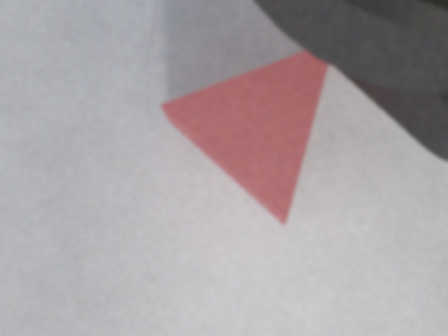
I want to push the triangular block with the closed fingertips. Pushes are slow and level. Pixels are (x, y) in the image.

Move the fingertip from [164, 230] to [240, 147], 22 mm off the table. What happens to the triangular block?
It slides along with almost no turn.
